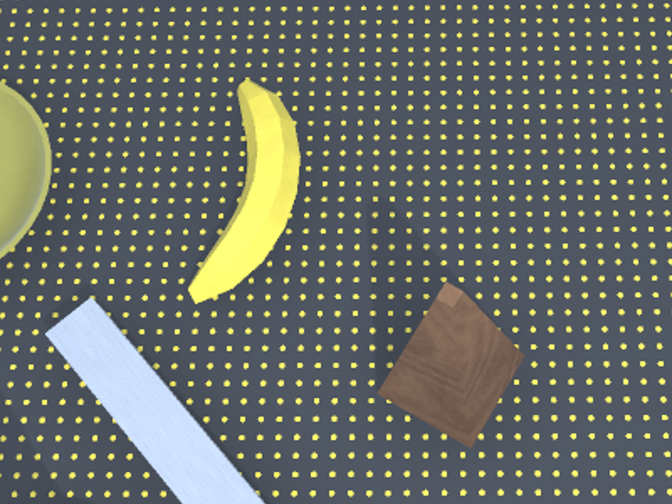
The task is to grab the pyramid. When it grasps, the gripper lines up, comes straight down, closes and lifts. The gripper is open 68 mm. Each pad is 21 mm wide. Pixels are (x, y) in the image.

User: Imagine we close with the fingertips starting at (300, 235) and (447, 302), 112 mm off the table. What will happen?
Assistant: A finger hits the pyramid on the way in.
